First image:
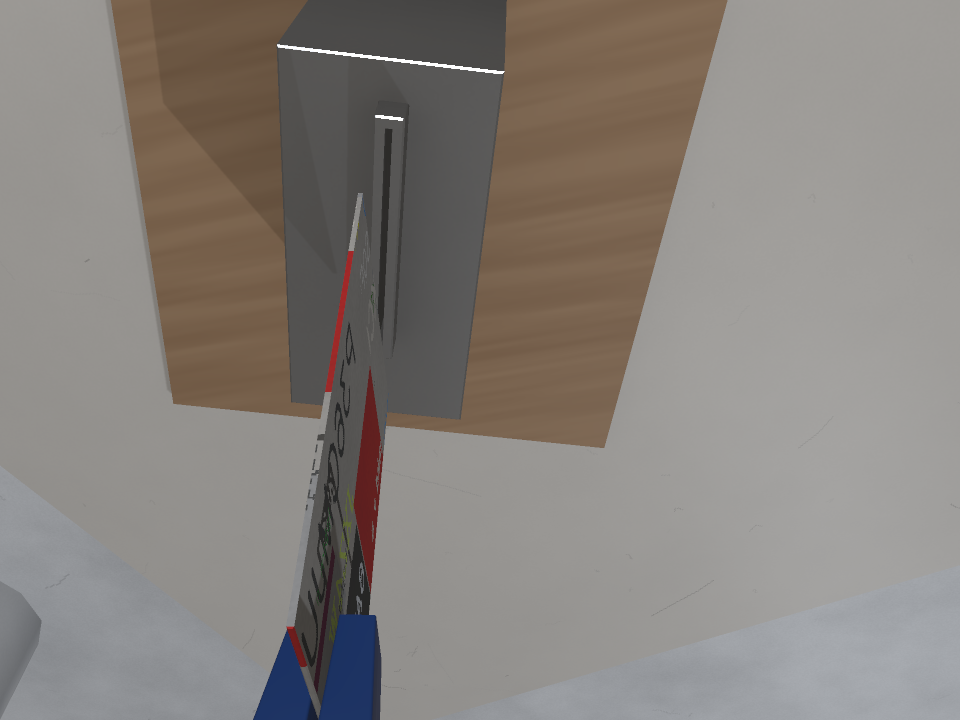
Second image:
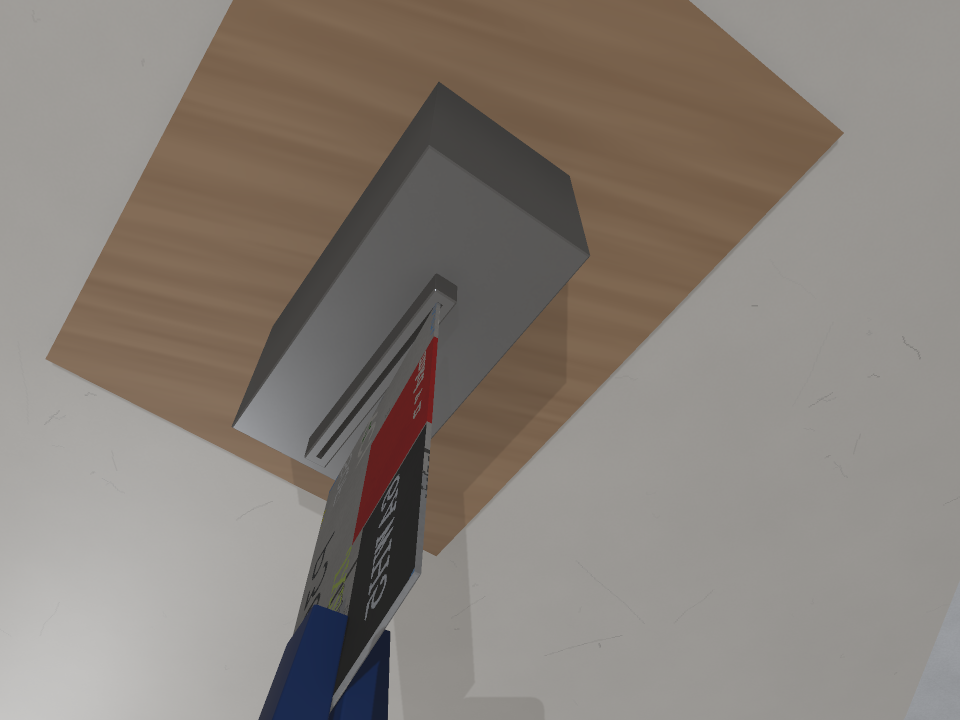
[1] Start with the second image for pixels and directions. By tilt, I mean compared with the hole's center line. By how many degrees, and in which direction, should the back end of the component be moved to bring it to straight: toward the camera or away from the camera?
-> 7°, away from the camera
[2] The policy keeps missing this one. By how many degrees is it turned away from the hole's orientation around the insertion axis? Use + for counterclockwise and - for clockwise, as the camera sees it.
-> 7°
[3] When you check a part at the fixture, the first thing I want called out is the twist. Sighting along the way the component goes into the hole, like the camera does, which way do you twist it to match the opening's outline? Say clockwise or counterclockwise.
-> clockwise
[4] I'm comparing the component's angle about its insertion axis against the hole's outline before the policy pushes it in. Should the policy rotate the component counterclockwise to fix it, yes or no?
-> No.
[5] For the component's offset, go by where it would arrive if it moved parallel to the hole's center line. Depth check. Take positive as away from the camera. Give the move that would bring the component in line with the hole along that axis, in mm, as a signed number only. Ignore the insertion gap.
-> +4.9
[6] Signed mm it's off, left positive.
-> -2.1 mm
